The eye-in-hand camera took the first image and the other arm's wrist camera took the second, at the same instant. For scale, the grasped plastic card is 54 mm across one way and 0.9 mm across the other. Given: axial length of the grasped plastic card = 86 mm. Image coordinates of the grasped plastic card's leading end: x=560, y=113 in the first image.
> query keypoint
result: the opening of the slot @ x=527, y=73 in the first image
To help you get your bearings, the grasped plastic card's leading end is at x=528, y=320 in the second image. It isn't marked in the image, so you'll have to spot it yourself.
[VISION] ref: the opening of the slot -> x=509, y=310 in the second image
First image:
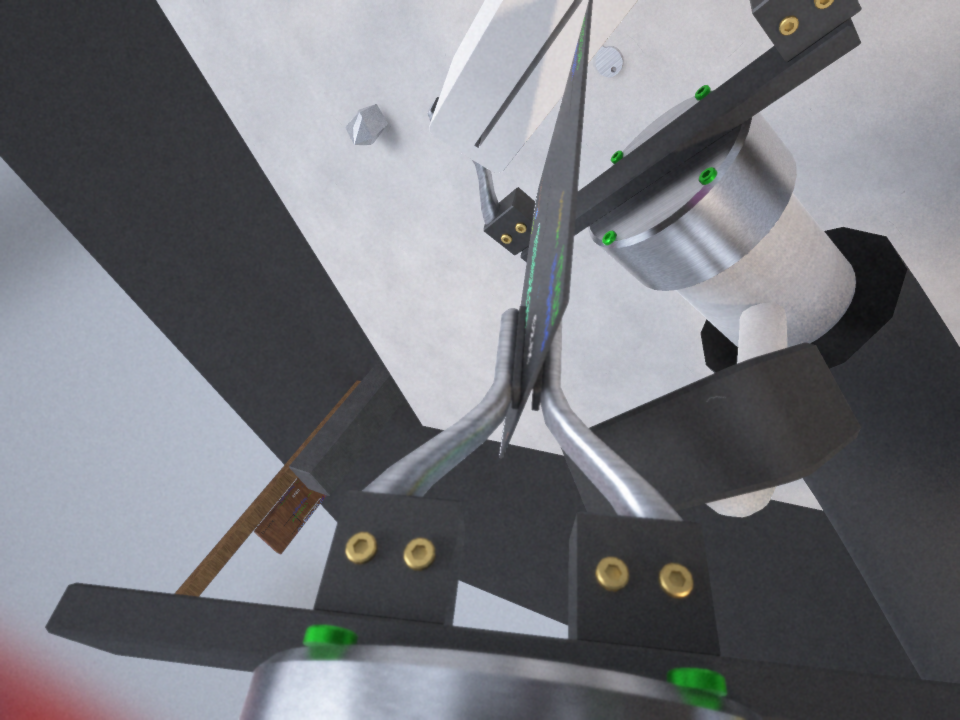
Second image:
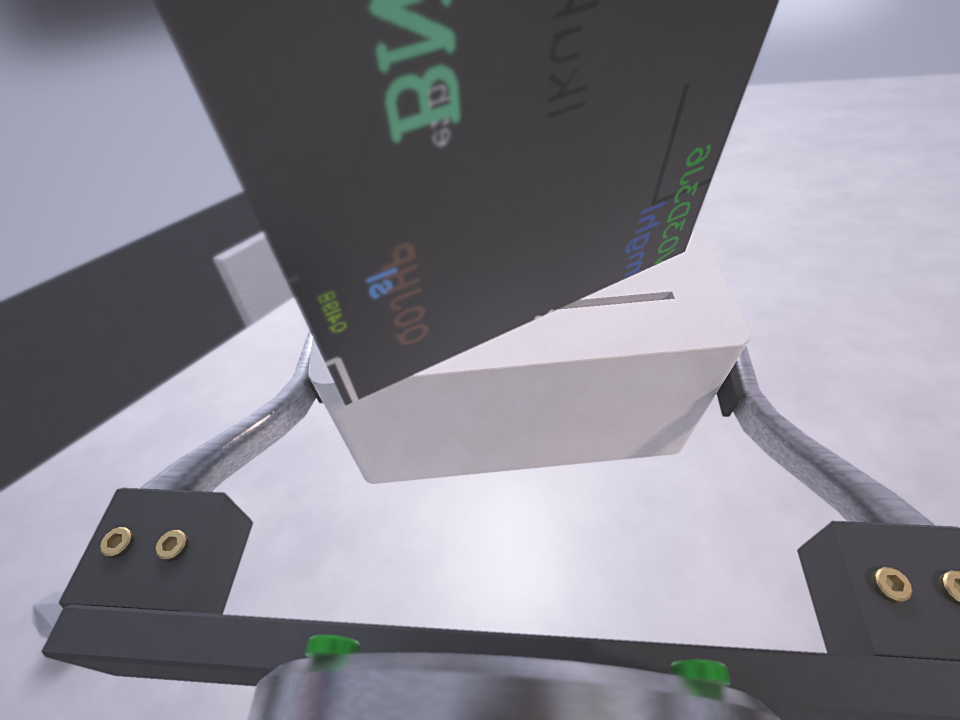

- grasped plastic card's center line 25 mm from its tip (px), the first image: x=552, y=174
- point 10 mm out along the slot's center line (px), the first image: x=523, y=94
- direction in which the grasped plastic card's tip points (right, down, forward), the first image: [0.15, -0.82, 0.55]
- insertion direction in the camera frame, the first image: [0.15, -0.82, 0.54]
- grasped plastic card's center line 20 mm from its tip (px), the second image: x=536, y=202
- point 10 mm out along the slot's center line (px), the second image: x=509, y=266
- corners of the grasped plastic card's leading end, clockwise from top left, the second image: x=353, y=396, x=673, y=252, x=677, y=256, x=356, y=401
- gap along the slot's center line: 10.0 mm
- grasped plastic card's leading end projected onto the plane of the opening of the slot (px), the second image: x=526, y=361
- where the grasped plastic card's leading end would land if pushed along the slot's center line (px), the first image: x=562, y=91

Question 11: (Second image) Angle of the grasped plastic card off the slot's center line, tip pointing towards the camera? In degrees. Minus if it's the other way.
0

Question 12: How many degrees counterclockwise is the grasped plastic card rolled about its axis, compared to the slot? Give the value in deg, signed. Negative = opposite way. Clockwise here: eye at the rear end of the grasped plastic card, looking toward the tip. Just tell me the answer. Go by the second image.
23

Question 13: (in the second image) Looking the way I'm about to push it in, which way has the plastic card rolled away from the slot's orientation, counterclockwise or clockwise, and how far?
Counterclockwise, 23°.

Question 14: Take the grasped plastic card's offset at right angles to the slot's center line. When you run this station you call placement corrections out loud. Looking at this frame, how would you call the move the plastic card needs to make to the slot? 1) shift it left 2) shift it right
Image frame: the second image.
1

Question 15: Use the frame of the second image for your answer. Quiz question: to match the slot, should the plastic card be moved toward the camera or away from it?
Away from it

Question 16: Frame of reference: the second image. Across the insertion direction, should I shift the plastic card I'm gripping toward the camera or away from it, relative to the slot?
I should shift it away from the camera.

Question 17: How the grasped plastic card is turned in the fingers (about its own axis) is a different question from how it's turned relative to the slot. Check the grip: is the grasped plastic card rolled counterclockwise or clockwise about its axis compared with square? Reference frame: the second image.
clockwise
